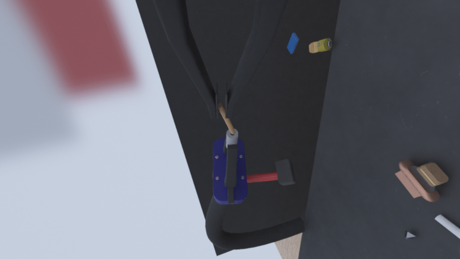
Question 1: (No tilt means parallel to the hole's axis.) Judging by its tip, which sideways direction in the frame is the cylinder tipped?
Right
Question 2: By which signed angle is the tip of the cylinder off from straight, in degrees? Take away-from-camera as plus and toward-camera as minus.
+3°
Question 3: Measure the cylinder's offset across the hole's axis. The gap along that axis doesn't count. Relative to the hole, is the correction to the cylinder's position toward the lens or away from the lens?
Away from the lens
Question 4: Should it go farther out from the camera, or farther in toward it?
Farther out from the camera, 6.8 mm.
